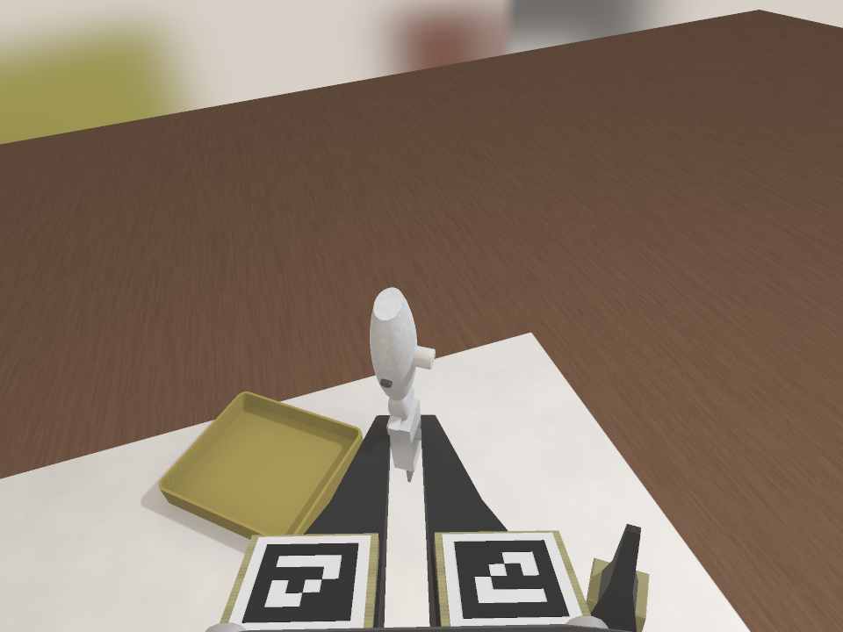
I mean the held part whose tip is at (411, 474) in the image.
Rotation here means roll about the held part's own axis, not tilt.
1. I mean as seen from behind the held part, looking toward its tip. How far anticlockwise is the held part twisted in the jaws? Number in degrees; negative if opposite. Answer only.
-16
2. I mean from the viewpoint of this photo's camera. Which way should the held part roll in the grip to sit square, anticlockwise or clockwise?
Anticlockwise
